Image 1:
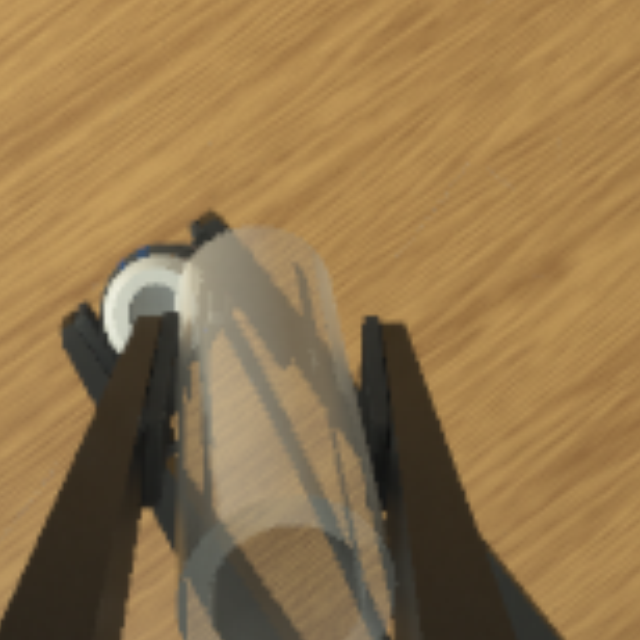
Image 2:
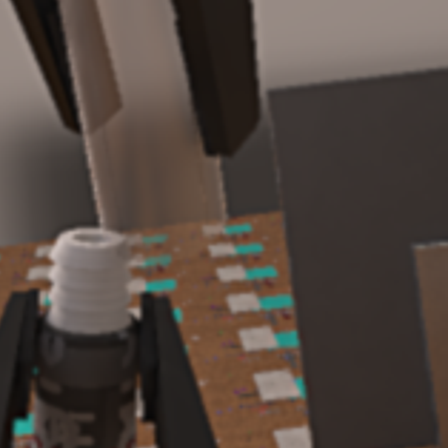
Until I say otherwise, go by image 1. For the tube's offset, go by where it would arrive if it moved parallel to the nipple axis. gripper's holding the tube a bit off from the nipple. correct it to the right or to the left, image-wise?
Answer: to the left
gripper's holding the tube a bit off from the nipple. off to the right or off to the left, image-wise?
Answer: to the right
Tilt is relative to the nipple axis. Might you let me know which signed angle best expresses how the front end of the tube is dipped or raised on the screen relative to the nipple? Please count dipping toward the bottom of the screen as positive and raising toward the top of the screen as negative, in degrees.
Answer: -25°
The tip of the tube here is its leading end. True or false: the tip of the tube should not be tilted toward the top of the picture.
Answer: True
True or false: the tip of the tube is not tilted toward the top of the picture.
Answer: False
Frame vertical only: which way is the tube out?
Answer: Toward the top
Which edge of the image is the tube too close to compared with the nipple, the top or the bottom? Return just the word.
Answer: top
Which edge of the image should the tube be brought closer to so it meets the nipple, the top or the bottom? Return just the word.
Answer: bottom
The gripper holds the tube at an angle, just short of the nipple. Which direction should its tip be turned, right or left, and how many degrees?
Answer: Right, 4 degrees
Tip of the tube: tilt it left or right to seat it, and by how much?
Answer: Right by 4°
